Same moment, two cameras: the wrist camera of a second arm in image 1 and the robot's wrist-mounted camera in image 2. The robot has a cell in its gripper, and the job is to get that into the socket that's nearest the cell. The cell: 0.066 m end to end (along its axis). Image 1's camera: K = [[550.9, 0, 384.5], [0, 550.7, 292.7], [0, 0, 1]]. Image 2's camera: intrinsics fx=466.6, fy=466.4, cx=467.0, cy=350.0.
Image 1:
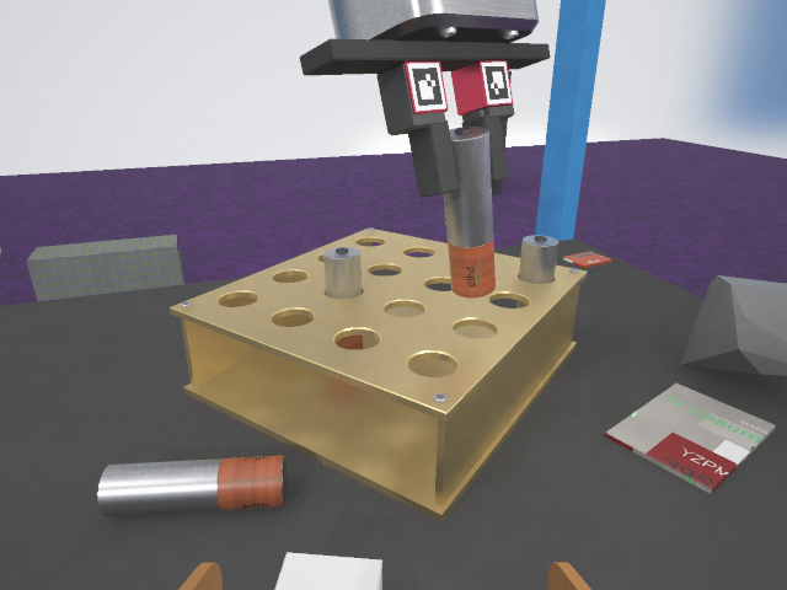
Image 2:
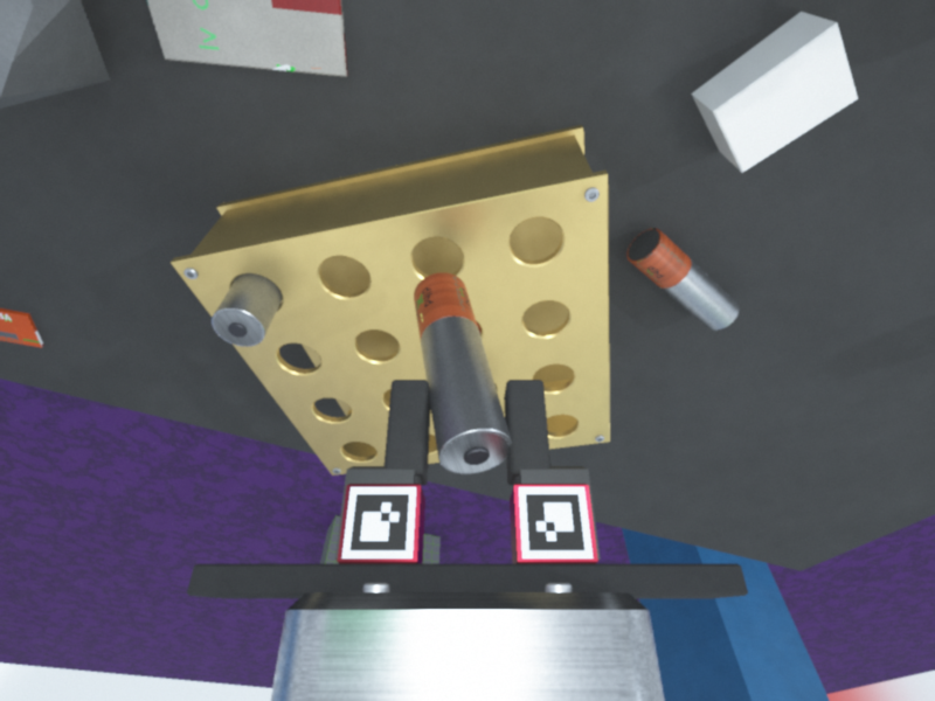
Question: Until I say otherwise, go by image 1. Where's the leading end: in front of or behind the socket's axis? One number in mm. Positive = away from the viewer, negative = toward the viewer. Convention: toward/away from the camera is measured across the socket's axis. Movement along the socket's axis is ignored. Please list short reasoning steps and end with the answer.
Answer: Image 1: leading end at (473, 287), socket at (475, 327)
Image 2: leading end at (440, 294), socket at (437, 261)
Let g be the gap along the axis, d the offset away from image 1's camera, and s the offset to the right in image 1
s ≈ -1.9 mm
In image 1 it looks 16.8 mm out along the axis: 0.9 g + 0.45 d = 16.8
In image 2 it looks 1.9 mm across the axis (right is positive): -0.73 d - 0.69 s = 1.9
Solving: g = 19.1 mm, d = -0.8 mm
Final answer: -0.8
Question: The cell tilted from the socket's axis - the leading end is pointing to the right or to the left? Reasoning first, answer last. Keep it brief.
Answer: Leading end at (473, 287)
50 mm back along its center line: (466, 172)
If it were straight, that would be at (481, 167)
The difference has a component of 14.6 px to the left
At about 2.66 px/mm, that's 14.6 / 2.66 = 5.5 mm
Its rear end leans asin(5.5 / 50) = 6° that way, so its leading end points to the right
Final answer: right
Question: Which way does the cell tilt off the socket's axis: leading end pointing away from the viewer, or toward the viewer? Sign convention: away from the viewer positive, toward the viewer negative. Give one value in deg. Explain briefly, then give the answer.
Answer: If it were straight, the cell would be seen about 68° from end-on
It's seen about 60° from end-on
Its rear end leans 68 - 60 = 8° toward the viewer, so its leading end points away from the viewer
Final answer: 8
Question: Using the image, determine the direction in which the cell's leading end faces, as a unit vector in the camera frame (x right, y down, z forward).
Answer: [0.14, 0.86, 0.49]
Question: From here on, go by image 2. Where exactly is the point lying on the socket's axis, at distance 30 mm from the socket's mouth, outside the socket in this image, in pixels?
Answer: (433, 311)
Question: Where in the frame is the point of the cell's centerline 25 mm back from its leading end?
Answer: (451, 343)
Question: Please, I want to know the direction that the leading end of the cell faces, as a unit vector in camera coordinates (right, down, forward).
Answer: [-0.18, -0.68, 0.71]
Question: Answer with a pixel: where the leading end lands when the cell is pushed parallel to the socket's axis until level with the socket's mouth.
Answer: (442, 263)
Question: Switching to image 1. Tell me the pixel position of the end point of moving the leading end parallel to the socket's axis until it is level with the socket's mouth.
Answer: (470, 328)
